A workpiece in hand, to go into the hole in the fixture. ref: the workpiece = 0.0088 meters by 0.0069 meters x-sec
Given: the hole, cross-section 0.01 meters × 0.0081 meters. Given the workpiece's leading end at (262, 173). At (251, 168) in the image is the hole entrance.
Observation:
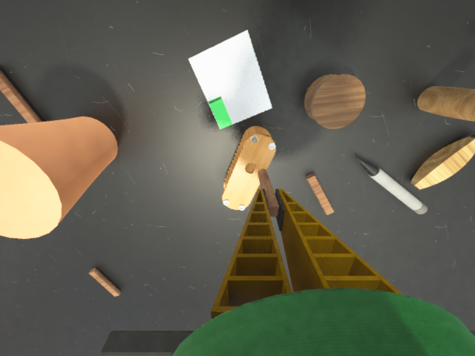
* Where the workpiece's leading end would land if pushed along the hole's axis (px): (262, 172)
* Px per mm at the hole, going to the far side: 1.1
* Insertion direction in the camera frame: [0.00, -0.46, 0.89]
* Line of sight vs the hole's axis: 25°
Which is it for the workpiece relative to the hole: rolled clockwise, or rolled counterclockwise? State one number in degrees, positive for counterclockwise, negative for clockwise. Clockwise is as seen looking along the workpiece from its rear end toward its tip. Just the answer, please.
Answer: 21
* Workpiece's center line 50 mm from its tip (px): (274, 210)
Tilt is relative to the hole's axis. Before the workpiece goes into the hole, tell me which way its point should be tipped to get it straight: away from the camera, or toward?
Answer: Away
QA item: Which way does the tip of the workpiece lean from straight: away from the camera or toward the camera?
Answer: The tip leans 2° toward the camera.
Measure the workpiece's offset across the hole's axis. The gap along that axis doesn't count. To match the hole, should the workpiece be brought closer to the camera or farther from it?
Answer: Closer
